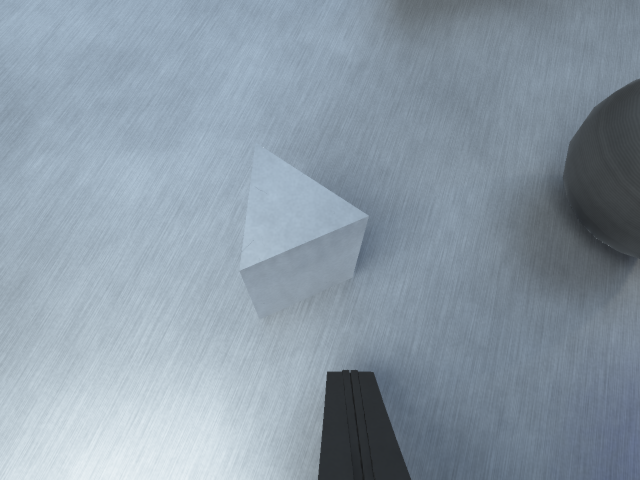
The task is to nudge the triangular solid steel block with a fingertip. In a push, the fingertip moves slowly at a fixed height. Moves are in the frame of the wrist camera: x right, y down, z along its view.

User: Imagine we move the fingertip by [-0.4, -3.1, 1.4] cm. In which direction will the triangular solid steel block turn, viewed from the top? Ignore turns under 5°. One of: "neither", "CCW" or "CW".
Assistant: CCW
